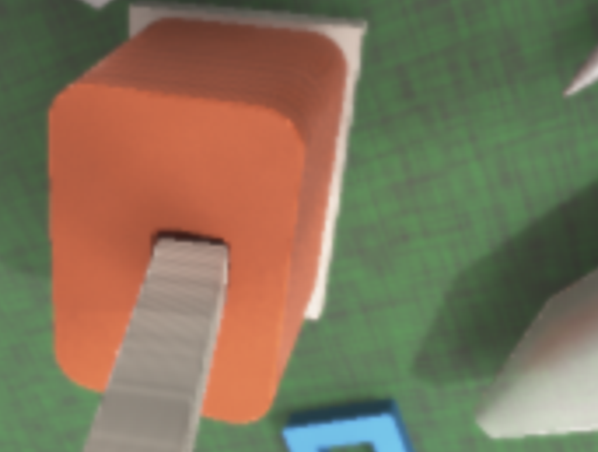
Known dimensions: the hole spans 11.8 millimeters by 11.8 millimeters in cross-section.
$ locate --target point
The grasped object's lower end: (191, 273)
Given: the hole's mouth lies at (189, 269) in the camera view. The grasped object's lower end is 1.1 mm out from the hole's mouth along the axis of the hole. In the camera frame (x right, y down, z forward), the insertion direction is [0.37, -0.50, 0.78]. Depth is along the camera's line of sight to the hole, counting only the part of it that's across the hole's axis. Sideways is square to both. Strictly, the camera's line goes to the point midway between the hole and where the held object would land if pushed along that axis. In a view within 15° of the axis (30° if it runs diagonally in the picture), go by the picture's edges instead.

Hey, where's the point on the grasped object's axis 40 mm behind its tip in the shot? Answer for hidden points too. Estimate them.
(144, 439)
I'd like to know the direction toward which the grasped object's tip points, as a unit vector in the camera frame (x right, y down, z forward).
[0.23, -0.55, 0.80]
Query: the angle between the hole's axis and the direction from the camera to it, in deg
32°
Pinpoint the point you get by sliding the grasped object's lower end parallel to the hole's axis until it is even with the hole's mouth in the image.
(193, 270)
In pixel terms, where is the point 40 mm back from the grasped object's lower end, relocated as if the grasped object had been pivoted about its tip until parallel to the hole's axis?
(98, 422)
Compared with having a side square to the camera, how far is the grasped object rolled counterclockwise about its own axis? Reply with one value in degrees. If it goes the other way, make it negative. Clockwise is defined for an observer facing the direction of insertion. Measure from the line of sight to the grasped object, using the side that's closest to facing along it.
11
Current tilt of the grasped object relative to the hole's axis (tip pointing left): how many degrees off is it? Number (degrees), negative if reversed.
8
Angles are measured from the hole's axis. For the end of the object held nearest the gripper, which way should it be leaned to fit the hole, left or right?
left
